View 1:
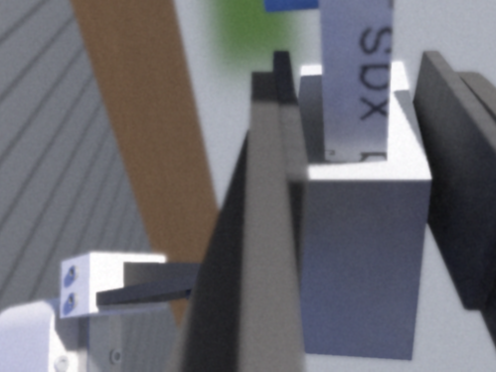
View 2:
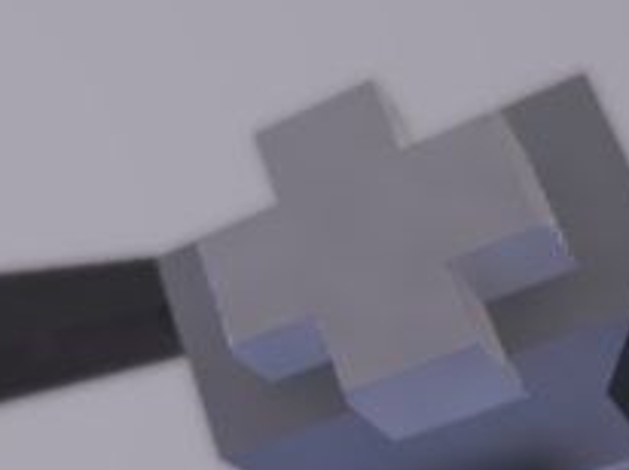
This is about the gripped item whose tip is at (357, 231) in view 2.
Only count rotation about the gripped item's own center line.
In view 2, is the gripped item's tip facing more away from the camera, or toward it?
Toward
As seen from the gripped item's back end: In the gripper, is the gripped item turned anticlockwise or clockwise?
Clockwise
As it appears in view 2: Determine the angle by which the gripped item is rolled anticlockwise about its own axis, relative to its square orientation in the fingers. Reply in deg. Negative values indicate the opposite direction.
8
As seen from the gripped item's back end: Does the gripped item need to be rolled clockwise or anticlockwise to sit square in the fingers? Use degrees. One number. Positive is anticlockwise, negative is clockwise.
8
